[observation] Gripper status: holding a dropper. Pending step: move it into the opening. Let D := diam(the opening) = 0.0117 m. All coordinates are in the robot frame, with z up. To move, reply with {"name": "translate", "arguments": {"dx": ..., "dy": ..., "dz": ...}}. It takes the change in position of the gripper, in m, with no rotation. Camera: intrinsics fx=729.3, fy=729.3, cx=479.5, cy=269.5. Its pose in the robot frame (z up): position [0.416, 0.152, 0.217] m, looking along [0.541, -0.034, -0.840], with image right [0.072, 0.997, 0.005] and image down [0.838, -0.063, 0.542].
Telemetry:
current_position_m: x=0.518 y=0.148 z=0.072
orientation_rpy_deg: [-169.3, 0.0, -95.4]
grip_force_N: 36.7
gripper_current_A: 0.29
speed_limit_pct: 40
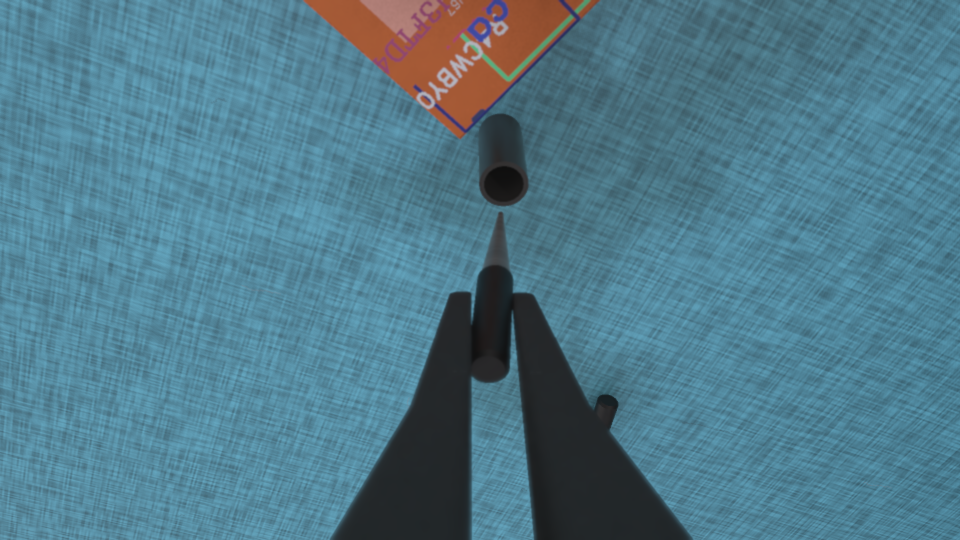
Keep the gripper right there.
{"name": "translate", "arguments": {"dx": 0.000, "dy": 0.000, "dz": 0.000}}
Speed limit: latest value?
40%
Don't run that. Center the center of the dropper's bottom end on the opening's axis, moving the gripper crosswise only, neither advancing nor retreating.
{"name": "translate", "arguments": {"dx": -0.007, "dy": 0.001, "dz": 0.000}}
